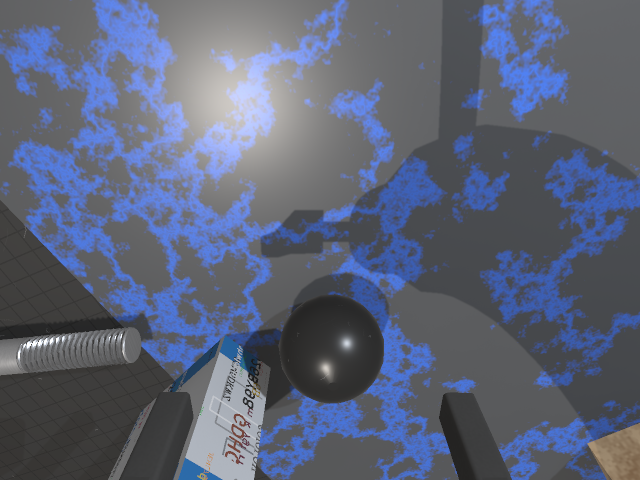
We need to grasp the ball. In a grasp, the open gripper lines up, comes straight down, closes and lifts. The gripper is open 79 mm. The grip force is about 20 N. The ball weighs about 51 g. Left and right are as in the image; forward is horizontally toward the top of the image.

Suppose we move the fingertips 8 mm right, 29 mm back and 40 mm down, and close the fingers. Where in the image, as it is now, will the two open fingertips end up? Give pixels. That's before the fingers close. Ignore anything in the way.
(245, 381) and (426, 382)

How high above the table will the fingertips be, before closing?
61 mm

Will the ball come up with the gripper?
No.
